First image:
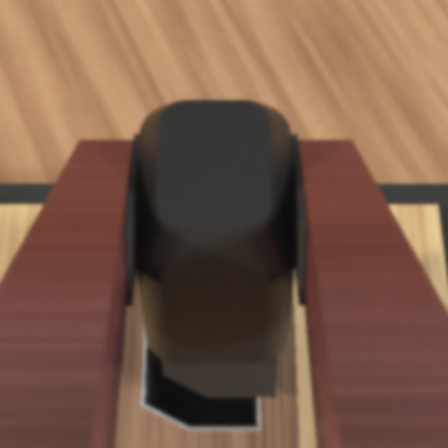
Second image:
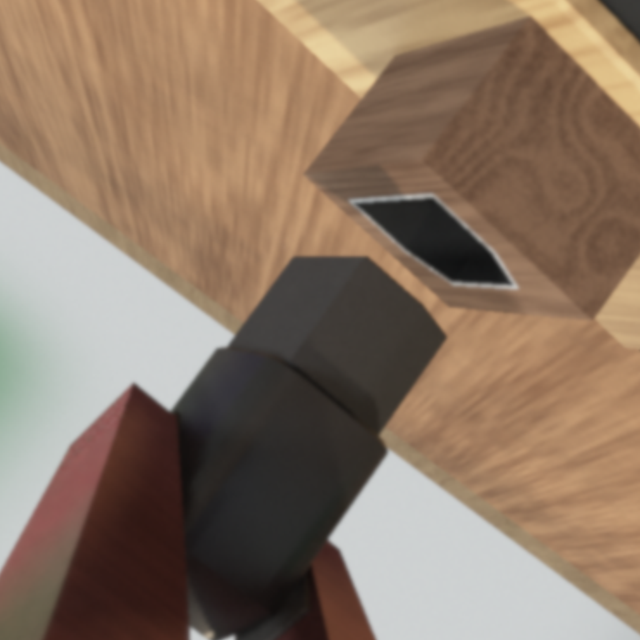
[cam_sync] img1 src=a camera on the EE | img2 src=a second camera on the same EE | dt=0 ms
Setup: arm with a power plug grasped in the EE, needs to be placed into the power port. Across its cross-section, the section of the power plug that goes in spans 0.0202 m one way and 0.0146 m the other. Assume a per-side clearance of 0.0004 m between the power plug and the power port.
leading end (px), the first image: (219, 324)
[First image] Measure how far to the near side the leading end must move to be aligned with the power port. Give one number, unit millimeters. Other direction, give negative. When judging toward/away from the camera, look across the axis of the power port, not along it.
-0.3
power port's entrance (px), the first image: (201, 353)
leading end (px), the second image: (373, 294)
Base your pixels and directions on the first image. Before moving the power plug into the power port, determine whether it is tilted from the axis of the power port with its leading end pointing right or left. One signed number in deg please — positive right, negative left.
+1
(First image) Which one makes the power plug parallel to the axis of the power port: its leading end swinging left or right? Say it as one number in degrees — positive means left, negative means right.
+1
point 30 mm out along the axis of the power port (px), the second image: (283, 448)
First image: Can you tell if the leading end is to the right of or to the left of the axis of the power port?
right
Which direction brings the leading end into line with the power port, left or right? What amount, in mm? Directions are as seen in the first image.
left, 2.5 mm
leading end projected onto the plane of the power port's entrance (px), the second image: (423, 228)
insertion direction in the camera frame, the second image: [0.60, -0.78, 0.16]
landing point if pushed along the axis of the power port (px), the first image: (219, 355)
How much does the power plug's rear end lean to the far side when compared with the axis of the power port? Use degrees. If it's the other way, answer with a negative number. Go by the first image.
-1
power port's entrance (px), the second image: (437, 242)
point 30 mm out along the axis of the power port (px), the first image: (199, 250)
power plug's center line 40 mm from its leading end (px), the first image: (214, 171)
